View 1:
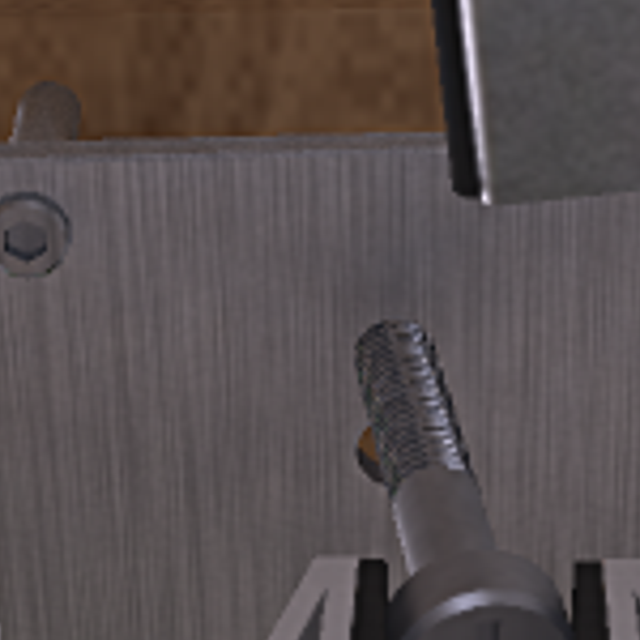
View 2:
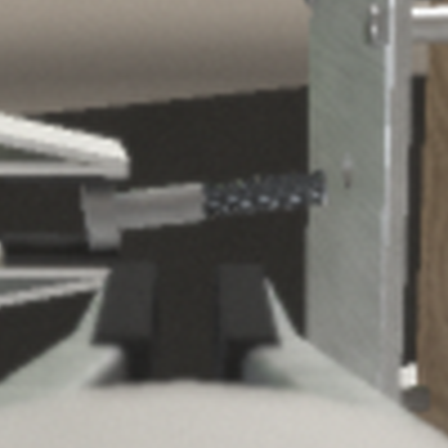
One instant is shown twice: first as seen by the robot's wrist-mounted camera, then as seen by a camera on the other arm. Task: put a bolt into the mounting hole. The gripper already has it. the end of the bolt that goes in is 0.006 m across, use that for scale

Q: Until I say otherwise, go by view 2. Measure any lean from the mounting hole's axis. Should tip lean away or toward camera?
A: away
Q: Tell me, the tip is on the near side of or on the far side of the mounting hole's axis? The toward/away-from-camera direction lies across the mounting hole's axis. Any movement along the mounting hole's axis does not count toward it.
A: near side
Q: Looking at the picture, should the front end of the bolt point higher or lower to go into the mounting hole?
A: lower
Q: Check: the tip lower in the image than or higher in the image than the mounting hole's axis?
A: lower
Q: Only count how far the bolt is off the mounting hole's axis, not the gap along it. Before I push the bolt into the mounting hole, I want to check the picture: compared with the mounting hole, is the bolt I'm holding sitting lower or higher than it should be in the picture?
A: lower
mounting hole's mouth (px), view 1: x=398, y=451
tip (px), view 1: x=393, y=351
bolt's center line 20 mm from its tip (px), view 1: x=438, y=506
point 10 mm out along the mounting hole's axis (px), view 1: x=406, y=518
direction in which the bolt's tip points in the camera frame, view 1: [-0.18, -0.53, 0.83]
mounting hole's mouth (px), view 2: x=347, y=170
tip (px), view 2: x=326, y=186
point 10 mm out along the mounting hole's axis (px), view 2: x=287, y=173
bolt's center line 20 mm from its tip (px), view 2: x=199, y=201
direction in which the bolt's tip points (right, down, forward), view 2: [0.99, -0.12, 0.01]
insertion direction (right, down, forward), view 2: [0.99, -0.05, 0.10]
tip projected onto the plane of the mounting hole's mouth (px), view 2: x=364, y=184
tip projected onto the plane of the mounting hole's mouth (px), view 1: x=388, y=314
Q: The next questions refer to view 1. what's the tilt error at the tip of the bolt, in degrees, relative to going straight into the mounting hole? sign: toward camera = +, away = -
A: +4°
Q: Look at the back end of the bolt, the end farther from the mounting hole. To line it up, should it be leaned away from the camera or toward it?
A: Toward it
